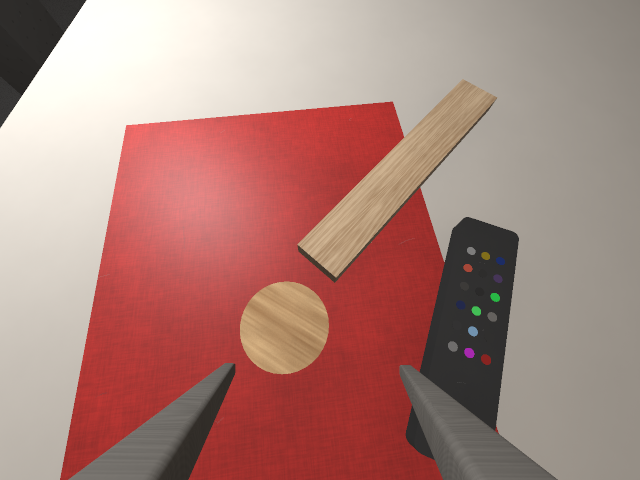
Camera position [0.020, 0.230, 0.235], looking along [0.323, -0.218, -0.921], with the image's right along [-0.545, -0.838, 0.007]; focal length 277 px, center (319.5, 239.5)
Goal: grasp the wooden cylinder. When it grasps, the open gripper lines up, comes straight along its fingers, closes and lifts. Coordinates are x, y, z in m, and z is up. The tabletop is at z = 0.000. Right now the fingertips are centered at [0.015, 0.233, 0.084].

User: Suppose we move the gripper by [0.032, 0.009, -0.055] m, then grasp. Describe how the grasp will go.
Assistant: It's held firmly, and lifts cleanly.
